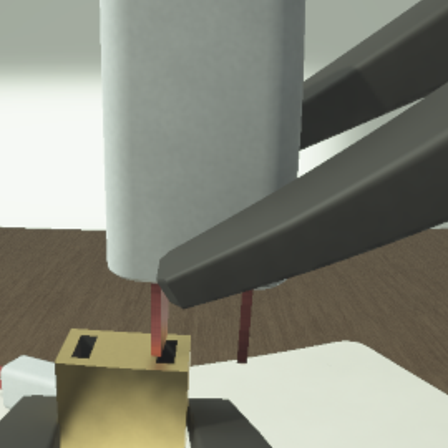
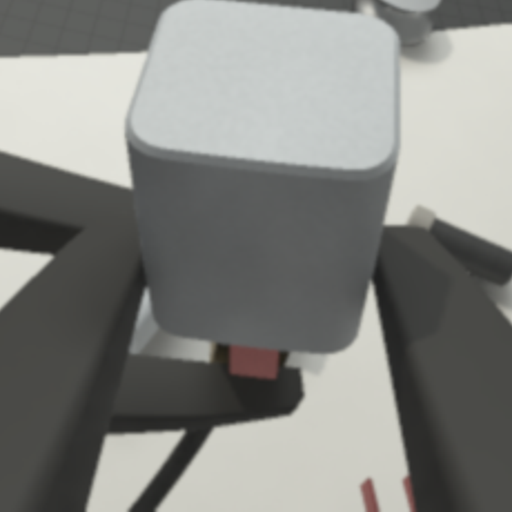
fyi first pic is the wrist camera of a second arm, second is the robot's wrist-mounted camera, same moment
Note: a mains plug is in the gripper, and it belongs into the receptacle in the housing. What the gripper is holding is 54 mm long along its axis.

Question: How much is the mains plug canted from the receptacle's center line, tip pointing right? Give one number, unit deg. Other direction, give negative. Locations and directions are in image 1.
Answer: 1

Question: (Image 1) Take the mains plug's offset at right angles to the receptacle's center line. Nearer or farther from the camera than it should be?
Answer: nearer

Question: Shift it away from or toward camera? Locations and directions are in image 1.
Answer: Away

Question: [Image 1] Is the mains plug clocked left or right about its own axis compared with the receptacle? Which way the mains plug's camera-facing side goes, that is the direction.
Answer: left

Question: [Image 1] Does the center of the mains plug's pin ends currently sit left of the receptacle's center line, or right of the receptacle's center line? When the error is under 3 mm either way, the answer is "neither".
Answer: right

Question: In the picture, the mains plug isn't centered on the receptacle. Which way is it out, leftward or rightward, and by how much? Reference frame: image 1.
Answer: Rightward, 11.5 mm

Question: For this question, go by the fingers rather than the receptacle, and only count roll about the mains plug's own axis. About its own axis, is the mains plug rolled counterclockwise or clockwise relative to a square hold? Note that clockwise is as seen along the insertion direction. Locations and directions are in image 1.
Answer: clockwise

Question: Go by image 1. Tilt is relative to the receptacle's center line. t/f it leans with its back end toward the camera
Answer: true

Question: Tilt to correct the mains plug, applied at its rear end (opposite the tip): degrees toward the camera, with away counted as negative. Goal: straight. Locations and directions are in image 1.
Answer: -6°

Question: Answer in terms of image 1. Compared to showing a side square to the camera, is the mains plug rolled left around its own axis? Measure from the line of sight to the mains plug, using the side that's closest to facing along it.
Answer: yes
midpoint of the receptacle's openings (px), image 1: [125, 349]
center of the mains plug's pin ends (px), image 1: [201, 350]
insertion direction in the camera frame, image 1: [0.00, 0.99, 0.16]
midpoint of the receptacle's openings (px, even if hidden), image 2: [261, 272]
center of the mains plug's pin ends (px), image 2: [259, 335]
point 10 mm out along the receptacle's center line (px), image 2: [271, 237]
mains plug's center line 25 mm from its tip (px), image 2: [263, 242]
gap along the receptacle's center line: 0.5 mm
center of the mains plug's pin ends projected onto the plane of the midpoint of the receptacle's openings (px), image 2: [259, 336]
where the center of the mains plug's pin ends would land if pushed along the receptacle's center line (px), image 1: [200, 353]

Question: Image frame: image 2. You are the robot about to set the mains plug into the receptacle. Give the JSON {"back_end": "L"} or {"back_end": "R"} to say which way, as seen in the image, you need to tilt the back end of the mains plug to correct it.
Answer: {"back_end": "R"}

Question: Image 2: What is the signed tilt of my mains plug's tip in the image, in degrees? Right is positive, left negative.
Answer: 6°

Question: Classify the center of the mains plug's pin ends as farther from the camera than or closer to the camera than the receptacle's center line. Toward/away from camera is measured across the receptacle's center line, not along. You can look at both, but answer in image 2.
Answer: closer

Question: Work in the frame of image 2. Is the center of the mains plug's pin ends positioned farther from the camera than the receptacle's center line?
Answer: no
